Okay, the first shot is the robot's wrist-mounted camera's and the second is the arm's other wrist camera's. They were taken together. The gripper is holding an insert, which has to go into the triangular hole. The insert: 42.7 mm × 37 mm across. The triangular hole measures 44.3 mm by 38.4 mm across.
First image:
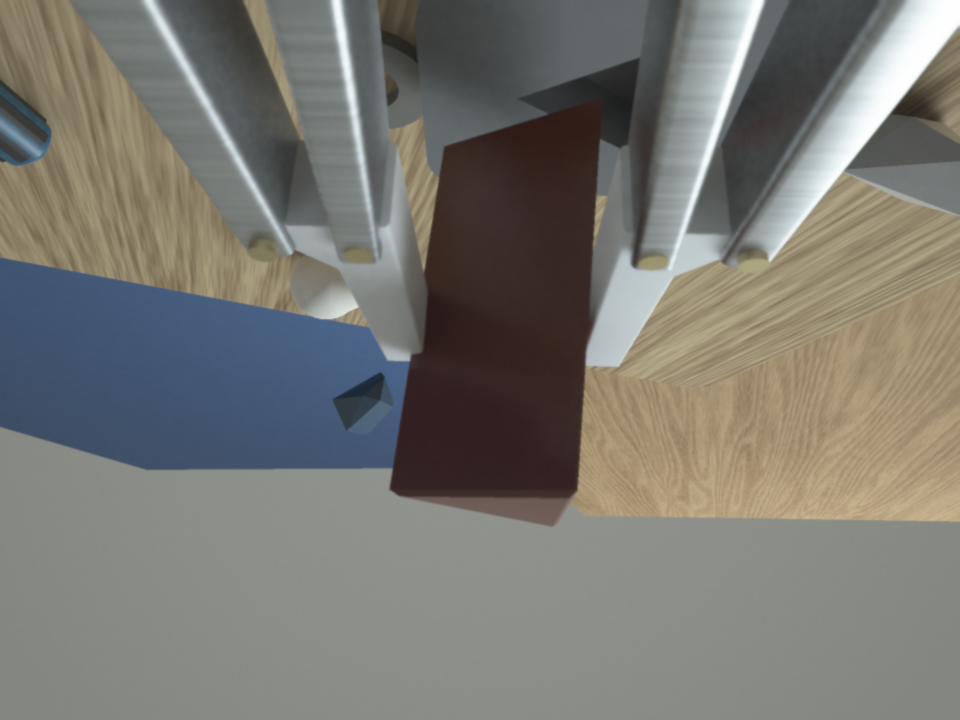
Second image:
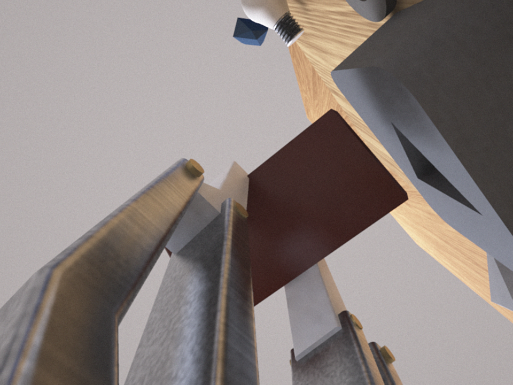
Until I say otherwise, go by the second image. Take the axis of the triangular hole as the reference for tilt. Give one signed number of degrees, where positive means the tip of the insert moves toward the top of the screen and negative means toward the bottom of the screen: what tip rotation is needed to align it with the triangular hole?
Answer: 3
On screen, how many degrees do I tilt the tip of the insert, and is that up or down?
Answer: 3°, up
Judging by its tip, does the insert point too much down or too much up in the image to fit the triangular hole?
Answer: down
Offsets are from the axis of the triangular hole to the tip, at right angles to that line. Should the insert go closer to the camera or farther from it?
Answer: Farther
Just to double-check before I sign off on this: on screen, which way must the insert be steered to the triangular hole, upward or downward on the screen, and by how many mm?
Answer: Downward, 18.0 mm
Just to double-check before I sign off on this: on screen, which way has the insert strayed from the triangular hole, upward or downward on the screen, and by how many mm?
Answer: Upward, 18.0 mm
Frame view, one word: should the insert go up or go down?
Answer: down
